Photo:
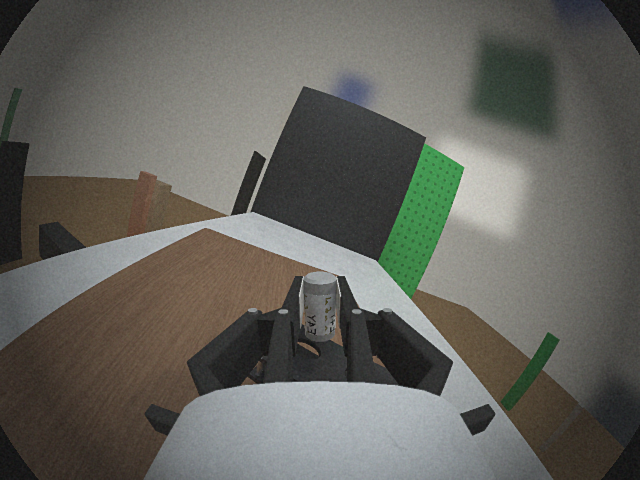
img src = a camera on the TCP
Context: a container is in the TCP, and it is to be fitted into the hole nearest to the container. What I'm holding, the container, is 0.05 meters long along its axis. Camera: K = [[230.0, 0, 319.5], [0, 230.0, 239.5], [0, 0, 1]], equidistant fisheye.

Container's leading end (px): x=319, y=335
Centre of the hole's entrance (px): x=305, y=348
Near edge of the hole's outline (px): x=301, y=357
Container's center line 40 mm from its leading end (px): x=319, y=288
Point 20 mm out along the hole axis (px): x=315, y=329
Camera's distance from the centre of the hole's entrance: 18.9 cm
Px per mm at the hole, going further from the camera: 0.7
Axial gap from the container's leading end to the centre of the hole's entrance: 15.1 mm
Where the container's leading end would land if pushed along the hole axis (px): x=313, y=349
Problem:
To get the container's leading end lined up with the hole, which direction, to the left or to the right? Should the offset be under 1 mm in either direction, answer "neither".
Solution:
Left
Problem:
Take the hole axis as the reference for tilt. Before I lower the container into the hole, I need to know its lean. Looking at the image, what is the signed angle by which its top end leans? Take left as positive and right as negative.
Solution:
21°
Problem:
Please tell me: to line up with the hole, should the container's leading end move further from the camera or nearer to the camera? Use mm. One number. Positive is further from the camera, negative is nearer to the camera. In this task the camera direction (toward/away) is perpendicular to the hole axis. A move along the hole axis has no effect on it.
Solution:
-3.2
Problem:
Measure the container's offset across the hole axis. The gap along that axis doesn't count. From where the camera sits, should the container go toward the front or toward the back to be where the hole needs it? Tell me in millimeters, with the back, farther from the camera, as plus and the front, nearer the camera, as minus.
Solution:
-3.2 mm
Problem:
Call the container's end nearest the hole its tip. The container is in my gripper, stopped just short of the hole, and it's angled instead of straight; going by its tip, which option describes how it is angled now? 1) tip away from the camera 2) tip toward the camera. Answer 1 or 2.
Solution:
1
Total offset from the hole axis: 6.2 mm
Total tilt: 22°
